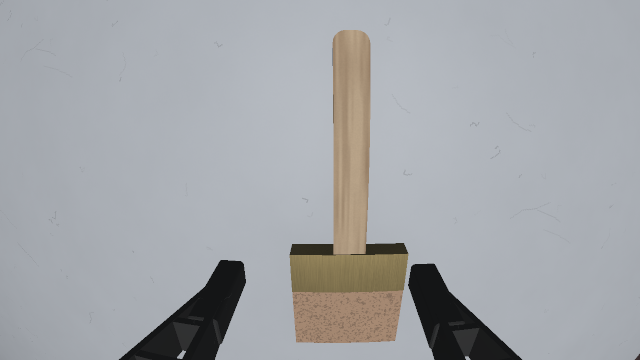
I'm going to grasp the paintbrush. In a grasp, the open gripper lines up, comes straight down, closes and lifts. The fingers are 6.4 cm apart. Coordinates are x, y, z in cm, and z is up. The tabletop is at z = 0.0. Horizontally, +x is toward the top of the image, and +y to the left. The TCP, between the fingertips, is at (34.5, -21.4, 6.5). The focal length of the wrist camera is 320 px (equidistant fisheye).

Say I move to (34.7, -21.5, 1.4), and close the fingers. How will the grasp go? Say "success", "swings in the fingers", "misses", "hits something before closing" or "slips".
misses

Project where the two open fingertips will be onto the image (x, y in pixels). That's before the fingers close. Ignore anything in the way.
(270, 216) and (391, 218)
